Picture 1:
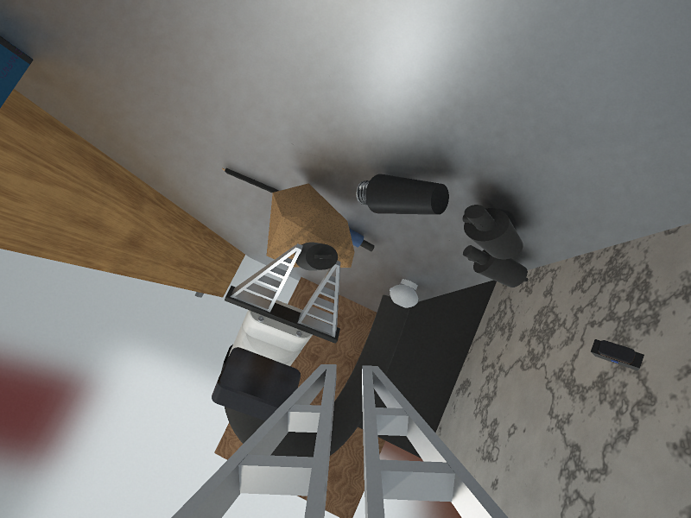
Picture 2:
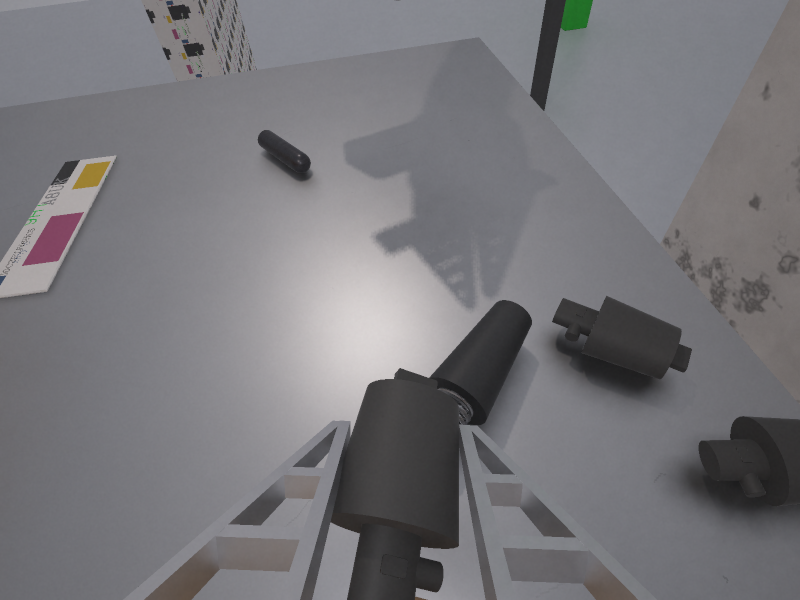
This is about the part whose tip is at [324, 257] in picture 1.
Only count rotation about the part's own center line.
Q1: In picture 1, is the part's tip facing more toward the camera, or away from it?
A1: toward

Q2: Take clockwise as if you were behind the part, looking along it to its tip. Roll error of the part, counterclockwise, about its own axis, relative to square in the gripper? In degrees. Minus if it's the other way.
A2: -21.5

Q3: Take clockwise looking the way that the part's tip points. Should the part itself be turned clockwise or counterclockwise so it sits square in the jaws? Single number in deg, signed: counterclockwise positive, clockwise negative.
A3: 21.5
